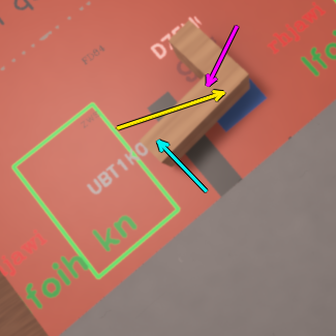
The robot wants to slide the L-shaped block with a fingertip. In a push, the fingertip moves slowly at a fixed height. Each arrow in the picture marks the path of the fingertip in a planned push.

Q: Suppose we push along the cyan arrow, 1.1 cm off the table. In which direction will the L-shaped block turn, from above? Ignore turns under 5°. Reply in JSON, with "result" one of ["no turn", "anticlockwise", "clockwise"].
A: {"result": "clockwise"}
